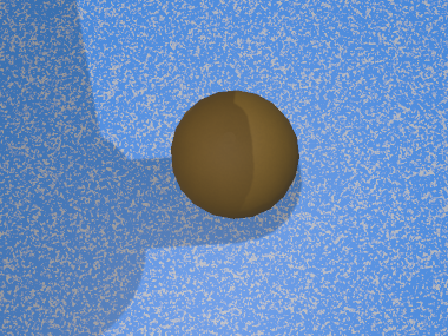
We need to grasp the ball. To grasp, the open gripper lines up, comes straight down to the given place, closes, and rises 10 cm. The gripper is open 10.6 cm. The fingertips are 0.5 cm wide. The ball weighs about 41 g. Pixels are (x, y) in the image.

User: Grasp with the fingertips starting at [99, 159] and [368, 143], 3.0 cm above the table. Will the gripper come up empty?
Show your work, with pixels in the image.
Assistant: Way in: clear.
The fingers overlap it by 2.1 cm from their tips.
Width at the pads: 4.9 cm
Once gripped, the pads press on it about 10° from head-on.
Weight: about 41 g
Center of mass: [235, 155], 0.1 cm horizontally from the middle of where it's gripped
The pads can hold that.
Answer: No
